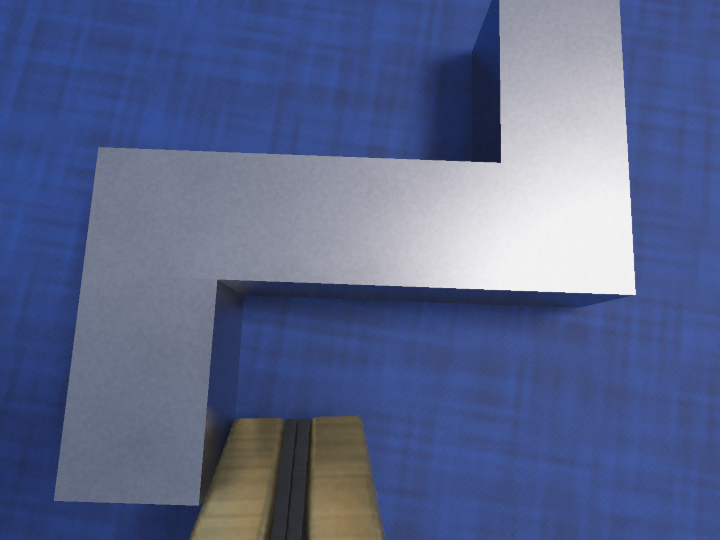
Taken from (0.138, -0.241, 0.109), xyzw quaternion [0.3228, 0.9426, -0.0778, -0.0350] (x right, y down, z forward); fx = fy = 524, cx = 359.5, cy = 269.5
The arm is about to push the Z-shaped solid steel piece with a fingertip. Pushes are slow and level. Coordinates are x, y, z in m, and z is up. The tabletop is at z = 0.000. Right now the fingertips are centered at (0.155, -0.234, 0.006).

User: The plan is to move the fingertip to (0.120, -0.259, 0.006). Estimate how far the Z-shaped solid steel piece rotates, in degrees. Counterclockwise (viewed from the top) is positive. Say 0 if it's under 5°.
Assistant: 0
